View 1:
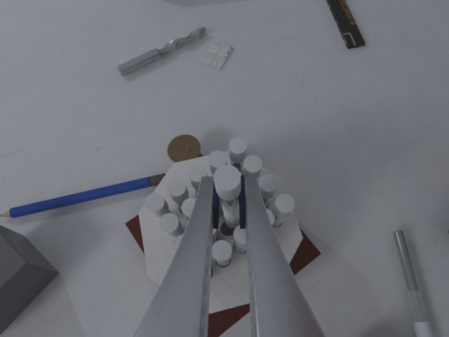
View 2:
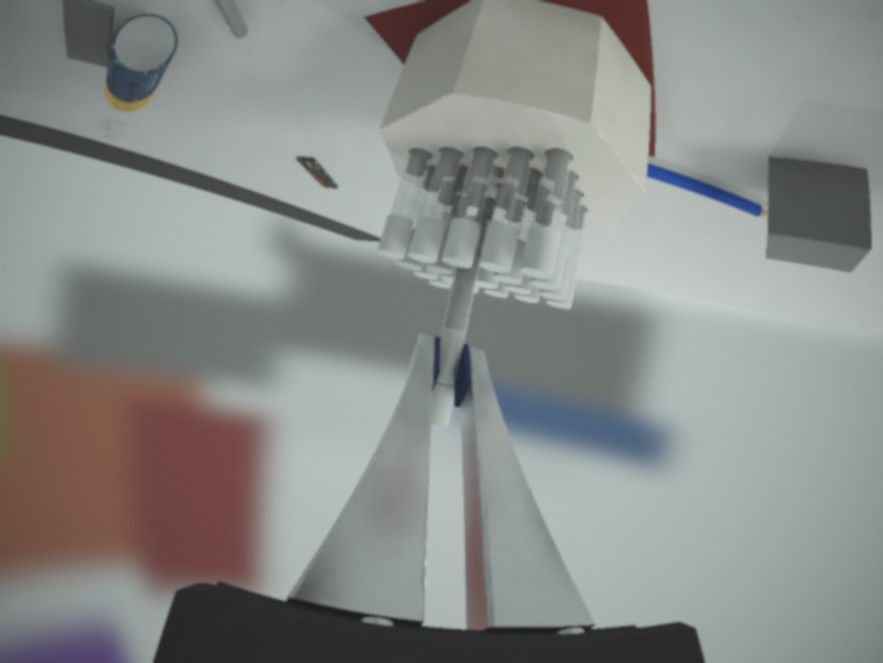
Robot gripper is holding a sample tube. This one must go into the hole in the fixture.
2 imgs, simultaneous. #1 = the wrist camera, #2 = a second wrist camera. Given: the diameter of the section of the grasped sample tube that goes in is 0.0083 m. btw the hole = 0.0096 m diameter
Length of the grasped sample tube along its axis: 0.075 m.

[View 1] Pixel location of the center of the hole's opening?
[227, 228]
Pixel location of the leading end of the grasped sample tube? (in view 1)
[232, 220]
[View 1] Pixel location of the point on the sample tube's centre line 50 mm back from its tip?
[229, 196]
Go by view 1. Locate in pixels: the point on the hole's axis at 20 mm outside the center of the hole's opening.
[227, 221]
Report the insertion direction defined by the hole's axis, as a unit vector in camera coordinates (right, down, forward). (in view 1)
[0.01, 0.36, 0.93]
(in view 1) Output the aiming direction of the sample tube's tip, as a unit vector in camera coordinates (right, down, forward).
[0.05, 0.35, 0.93]
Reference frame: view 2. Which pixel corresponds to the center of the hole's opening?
[497, 171]
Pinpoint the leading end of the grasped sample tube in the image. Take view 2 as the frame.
[478, 217]
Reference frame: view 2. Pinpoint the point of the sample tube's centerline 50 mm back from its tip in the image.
[449, 351]
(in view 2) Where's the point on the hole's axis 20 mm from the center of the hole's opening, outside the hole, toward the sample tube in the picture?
[485, 218]
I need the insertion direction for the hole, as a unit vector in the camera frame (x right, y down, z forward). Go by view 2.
[0.25, -0.97, 0.07]
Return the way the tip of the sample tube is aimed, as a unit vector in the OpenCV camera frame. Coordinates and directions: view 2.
[0.21, -0.98, 0.06]
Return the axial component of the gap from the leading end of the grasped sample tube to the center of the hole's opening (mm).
20.4 mm
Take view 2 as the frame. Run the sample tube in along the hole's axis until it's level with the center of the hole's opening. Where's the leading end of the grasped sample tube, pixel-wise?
[489, 170]
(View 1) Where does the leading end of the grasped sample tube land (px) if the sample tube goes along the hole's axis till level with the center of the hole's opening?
[232, 227]
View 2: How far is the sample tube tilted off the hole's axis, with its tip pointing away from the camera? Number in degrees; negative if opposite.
0
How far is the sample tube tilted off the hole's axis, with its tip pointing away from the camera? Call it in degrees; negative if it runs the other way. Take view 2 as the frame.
0
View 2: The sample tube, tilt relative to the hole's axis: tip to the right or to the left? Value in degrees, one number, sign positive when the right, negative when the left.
-2
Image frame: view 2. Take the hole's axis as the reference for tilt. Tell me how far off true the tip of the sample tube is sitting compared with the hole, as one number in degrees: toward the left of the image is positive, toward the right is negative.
2°
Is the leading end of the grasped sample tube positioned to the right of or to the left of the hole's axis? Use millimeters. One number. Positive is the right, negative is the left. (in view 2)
-2.8
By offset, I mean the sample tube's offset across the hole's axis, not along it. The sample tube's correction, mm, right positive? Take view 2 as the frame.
2.8 mm
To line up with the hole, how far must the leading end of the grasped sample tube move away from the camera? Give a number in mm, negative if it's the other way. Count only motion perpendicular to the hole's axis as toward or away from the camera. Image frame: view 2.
0.2
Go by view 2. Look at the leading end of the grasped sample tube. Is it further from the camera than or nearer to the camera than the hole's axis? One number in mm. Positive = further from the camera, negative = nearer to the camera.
-0.2
